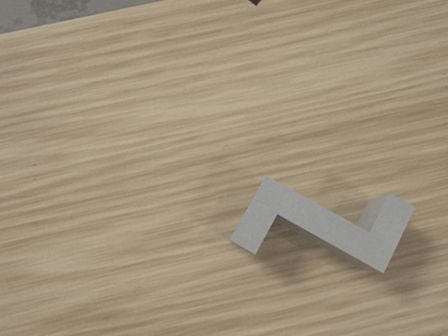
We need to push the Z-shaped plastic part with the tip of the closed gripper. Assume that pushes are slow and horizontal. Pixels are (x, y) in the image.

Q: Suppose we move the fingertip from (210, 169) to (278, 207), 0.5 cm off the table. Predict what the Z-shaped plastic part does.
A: It slides along with almost no turn.
